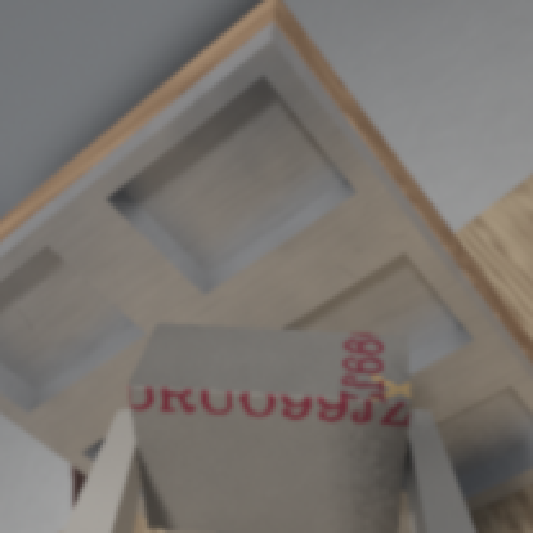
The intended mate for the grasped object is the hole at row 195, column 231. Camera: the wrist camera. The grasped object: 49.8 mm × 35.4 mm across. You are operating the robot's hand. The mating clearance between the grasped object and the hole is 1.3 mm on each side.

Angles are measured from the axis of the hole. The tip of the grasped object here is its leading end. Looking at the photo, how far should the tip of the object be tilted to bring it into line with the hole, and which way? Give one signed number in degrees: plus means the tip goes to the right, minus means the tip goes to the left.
-6°
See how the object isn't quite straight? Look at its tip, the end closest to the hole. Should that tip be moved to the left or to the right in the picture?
Left
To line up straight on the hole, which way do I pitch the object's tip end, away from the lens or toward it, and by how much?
Toward the lens, 5°
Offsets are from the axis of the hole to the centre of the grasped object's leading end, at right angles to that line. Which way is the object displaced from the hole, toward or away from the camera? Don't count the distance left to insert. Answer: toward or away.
away
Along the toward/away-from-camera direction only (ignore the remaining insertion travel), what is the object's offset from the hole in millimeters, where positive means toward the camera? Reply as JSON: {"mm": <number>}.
{"mm": -15.2}
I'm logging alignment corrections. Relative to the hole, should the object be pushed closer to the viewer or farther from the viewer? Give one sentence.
It should be pushed closer to the viewer.
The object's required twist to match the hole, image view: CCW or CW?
CCW
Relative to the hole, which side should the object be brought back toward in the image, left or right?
Left
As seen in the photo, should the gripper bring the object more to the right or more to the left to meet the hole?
It should bring it more to the left.
